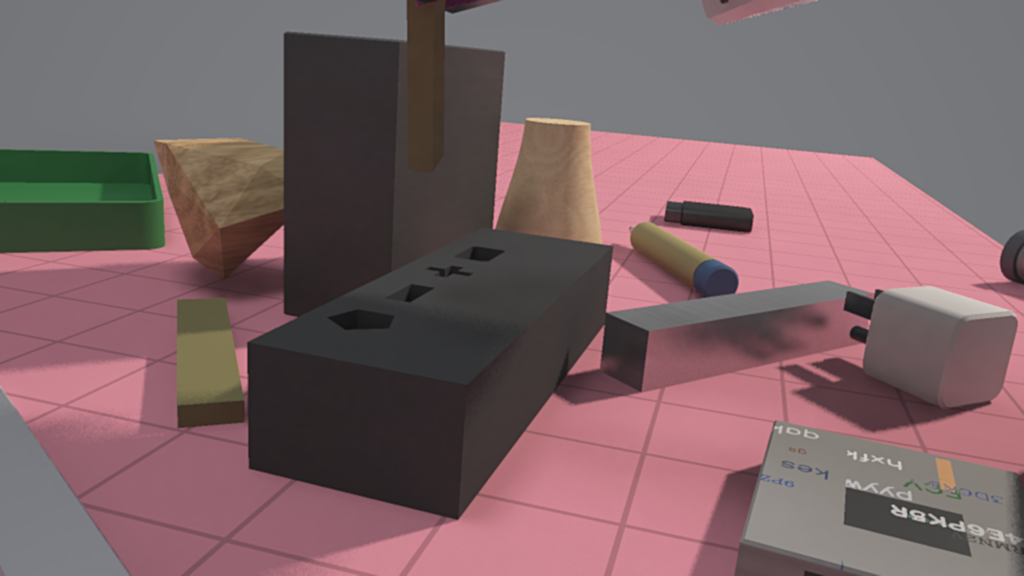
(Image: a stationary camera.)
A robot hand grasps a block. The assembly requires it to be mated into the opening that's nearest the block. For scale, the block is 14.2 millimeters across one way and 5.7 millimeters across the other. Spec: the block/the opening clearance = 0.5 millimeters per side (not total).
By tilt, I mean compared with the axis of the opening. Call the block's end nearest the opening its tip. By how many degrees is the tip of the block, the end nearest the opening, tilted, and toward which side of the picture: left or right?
3° to the right
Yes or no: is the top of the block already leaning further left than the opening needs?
yes
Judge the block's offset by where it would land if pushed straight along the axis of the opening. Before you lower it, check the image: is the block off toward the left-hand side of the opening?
No
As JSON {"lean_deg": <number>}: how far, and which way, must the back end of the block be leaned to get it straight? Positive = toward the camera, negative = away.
{"lean_deg": -9}
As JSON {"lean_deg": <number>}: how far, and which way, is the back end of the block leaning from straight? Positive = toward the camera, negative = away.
{"lean_deg": 9}
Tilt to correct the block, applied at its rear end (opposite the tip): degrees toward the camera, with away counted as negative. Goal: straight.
-9°
